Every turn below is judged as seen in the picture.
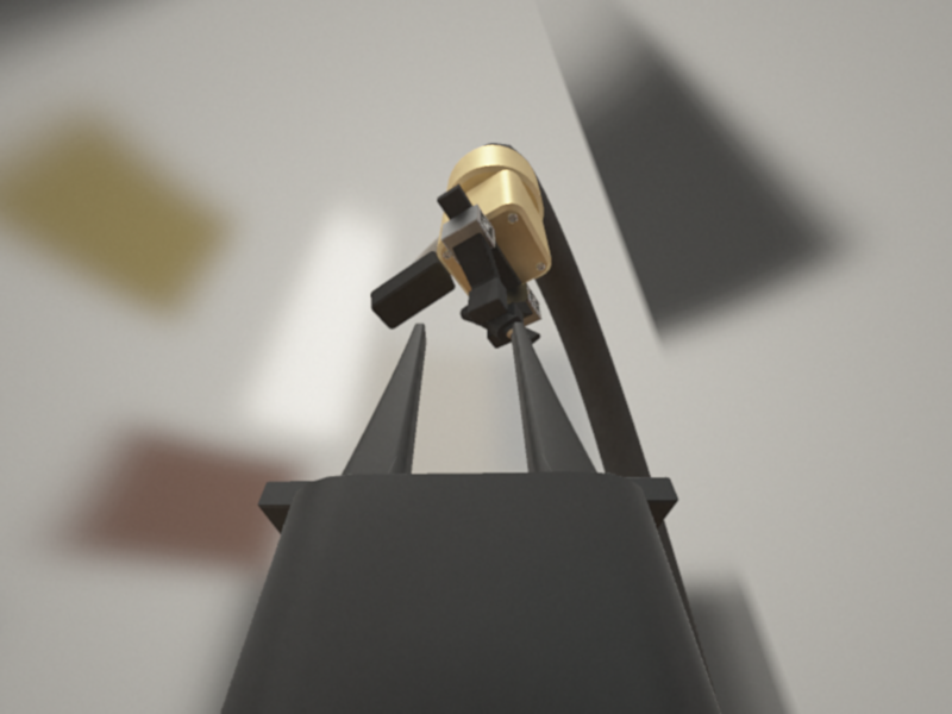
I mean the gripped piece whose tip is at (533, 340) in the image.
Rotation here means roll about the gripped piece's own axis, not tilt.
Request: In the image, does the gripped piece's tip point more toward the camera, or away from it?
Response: toward
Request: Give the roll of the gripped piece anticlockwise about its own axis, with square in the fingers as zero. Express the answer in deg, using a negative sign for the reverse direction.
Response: -13
